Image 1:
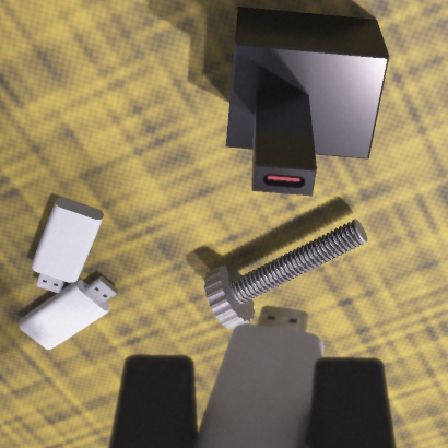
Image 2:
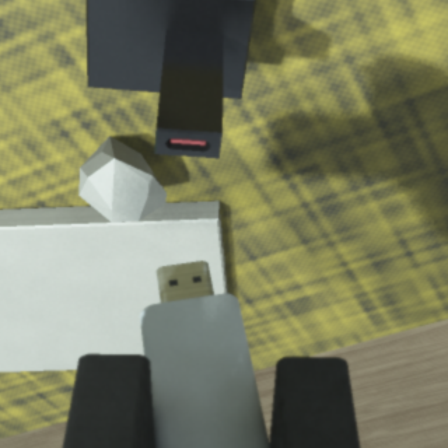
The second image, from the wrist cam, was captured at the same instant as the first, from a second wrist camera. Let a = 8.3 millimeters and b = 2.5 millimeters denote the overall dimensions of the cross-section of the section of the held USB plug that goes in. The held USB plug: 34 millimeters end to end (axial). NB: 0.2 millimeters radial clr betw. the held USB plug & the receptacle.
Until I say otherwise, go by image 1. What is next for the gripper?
Tilt the held USB plug's rear end 10° right and 7° farther from the camera, pivoting on its tip. Twist it 5° clockwise, as seen from its rear end. Shift the held USB plug 0.7 mm right and 4.8 mm closer to the camera. Then guide it straight in.
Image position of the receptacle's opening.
(284, 181)
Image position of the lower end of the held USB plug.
(285, 313)
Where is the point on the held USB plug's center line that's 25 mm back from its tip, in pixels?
(256, 424)
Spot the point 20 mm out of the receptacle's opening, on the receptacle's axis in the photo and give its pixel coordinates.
(286, 243)
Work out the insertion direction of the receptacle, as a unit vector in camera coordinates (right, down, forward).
[0.00, -0.49, 0.87]
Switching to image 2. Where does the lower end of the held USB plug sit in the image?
(182, 266)
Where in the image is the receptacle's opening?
(188, 145)
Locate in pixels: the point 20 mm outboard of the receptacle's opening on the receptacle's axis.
(183, 225)
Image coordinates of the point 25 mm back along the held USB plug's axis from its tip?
(209, 425)
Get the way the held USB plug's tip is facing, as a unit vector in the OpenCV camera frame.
[-0.18, -0.71, 0.68]
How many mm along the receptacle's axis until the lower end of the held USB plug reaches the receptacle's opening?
32.6 mm
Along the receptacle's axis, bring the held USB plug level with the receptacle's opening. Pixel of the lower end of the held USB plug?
(189, 126)
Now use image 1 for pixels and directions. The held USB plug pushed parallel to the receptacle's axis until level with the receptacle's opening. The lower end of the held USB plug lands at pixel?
(281, 200)
